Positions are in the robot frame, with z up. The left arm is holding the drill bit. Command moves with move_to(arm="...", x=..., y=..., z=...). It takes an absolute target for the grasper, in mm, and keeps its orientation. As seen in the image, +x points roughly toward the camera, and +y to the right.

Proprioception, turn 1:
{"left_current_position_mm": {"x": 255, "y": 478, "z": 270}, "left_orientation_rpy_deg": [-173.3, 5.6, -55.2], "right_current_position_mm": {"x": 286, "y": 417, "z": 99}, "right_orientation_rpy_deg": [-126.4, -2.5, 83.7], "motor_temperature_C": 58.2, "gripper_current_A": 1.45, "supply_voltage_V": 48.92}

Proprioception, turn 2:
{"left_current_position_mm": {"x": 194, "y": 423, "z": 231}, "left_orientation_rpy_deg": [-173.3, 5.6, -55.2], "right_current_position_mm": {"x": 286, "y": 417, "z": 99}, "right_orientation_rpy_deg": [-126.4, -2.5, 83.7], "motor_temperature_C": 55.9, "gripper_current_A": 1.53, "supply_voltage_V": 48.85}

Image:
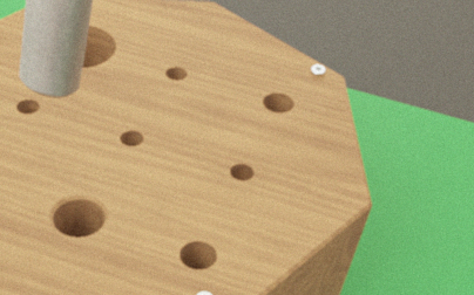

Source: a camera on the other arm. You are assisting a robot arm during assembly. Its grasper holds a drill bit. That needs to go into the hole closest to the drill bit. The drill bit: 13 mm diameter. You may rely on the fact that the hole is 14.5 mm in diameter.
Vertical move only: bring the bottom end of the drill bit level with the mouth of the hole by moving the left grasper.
move_to(arm="left", x=194, y=423, z=186)
